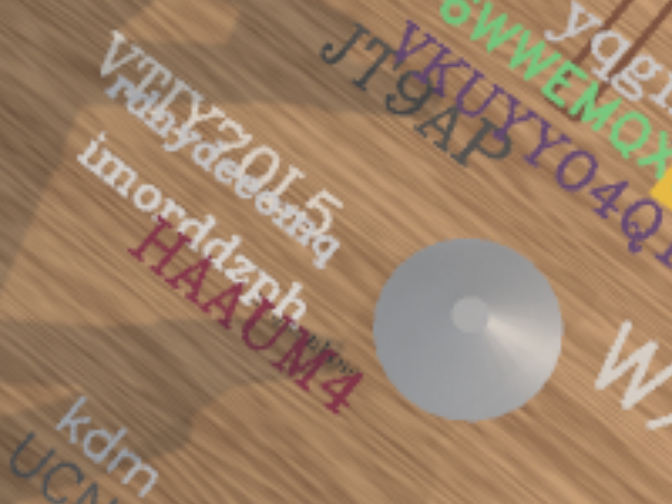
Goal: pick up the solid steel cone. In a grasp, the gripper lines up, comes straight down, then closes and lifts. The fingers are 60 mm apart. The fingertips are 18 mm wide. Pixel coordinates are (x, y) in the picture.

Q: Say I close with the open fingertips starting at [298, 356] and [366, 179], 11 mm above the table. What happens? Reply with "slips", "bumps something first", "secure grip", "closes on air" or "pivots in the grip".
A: closes on air
